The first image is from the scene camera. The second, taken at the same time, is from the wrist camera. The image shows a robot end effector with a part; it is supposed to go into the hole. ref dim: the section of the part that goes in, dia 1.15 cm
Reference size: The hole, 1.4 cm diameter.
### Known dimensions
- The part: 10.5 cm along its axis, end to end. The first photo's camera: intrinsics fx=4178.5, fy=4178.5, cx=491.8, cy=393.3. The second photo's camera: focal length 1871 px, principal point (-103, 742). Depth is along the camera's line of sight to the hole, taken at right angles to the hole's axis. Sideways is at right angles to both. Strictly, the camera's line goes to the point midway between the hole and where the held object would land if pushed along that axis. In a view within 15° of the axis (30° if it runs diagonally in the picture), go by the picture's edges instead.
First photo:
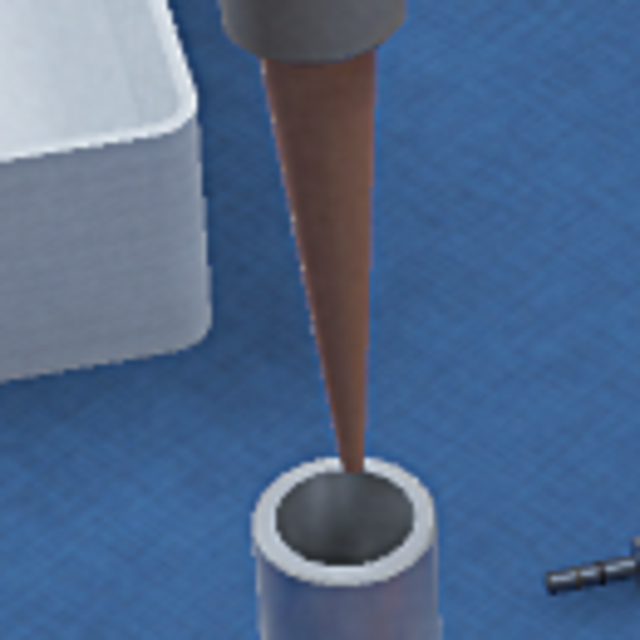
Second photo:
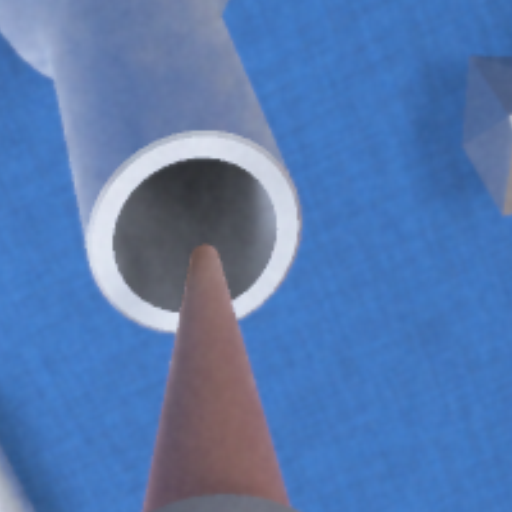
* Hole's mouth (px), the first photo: (345, 517)
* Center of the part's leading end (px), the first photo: (352, 466)
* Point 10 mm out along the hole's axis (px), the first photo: (341, 444)
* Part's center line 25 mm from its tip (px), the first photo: (335, 258)
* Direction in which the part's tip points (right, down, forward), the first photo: [0.05, 0.80, 0.60]
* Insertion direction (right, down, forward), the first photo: [0.01, 0.74, 0.68]
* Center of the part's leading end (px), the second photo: (204, 257)
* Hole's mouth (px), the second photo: (194, 237)
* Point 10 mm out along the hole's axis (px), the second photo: (209, 287)
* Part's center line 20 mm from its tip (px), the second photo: (209, 369)
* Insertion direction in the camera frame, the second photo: [0.00, -0.62, 0.78]
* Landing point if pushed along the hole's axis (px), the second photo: (194, 225)
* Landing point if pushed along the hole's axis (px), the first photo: (354, 514)

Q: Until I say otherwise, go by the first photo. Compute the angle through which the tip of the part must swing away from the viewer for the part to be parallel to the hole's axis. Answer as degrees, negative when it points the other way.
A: 6

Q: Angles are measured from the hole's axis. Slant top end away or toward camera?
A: toward

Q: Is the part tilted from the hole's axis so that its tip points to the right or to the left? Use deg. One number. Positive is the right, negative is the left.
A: 2

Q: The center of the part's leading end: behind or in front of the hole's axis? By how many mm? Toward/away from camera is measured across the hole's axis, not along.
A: 0 mm

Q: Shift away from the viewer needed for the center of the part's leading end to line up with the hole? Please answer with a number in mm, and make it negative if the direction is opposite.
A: 0

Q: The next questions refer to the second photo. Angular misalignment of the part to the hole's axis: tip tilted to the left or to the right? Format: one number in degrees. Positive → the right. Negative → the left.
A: 6
